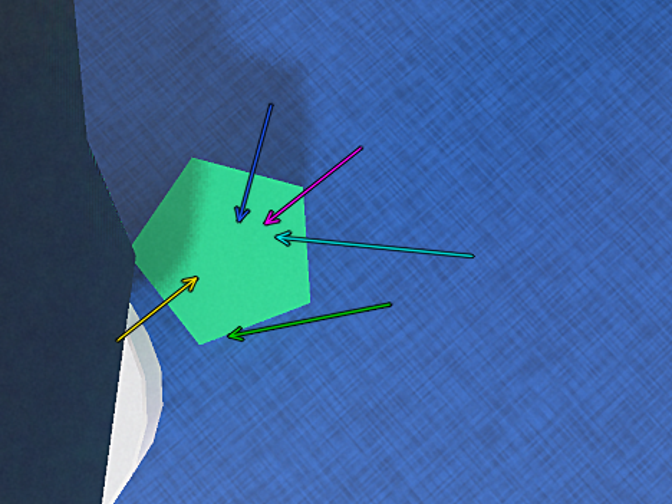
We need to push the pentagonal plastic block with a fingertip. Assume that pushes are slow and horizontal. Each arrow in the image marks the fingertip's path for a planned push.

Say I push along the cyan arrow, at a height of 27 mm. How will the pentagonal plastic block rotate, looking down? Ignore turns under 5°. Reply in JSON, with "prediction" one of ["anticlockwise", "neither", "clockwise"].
{"prediction": "anticlockwise"}
